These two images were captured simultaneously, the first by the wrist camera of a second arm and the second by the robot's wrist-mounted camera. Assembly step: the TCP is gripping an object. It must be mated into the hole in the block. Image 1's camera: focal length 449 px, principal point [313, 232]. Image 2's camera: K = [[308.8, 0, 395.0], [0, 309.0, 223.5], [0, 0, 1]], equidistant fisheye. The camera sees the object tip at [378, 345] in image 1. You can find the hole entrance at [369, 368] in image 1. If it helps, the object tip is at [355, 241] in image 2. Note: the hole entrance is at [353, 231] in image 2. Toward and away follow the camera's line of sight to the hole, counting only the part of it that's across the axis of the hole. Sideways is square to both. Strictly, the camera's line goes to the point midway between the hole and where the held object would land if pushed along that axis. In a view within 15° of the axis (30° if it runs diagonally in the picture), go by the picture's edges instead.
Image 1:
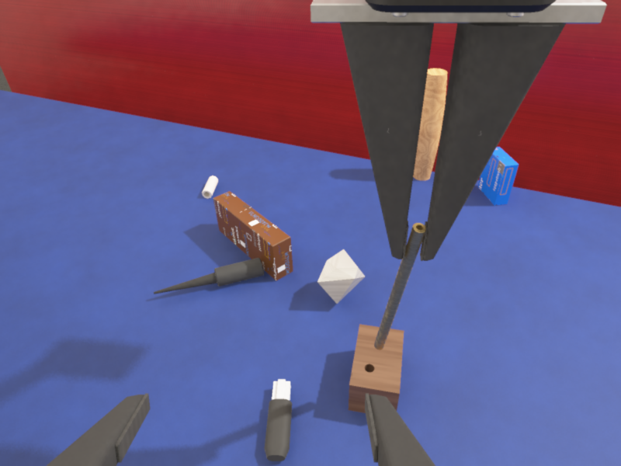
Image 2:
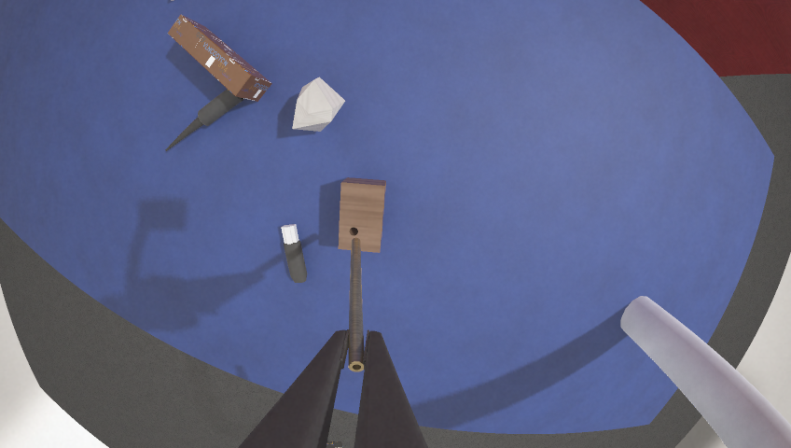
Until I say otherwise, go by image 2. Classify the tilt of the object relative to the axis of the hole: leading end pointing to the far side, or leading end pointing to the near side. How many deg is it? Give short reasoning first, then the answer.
Leading end at [355, 241]
50 mm back along its center line: [355, 283]
If it were straight, that would be at [344, 272]
The difference has a component of 6.9 px to the far side
At about 1.67 px/mm, that's 6.9 / 1.67 = 4.1 mm
Its rear end leans asin(4.1 / 50) = 5° that way, so its leading end points to the near side
Final answer: 5° to the near side
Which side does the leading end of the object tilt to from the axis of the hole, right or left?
Left
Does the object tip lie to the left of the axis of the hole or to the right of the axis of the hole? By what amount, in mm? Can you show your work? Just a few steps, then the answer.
Leading end at [355, 241], hole at [353, 231]
Gap along the axis ≈ 24.8 mm
Pushed straight in, it lands at [359, 231]
Its miss has a component of 5.7 px right
Scale that way ≈ 1.32 px/mm
Offset = 5.7 / 1.32 = 4.3 mm
Final answer: 4.3 mm right
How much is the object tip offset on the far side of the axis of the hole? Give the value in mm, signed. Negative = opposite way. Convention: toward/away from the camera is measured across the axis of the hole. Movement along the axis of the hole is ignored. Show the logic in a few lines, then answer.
Image 2: leading end at [355, 241], hole at [353, 231]
Image 1: leading end at [378, 345], hole at [369, 368]
Let g be the gap along the axis, d the offset away from image 2's camera, and s the offset to the right in image 2
s ≈ 4.3 mm
In image 2 it looks 5.9 mm out along the axis: 0.32 g + 0.95 d - 0.03 s = 5.9
In image 1 it looks 14.6 mm out along the axis: 0.58 g - 0.76 d - 0.29 s = 14.6
Solving: g = 24.7 mm, d = -2.0 mm
Final answer: -2.0
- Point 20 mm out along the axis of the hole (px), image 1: [371, 349]
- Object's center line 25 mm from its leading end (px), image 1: [386, 324]
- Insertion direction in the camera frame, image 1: [0.03, 0.79, 0.61]
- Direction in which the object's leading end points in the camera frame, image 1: [-0.07, 0.69, 0.73]
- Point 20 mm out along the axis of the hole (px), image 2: [350, 239]
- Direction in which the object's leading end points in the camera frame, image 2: [-0.11, -0.39, 0.91]
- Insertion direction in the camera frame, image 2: [0.00, -0.26, 0.96]
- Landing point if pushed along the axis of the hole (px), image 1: [376, 368]
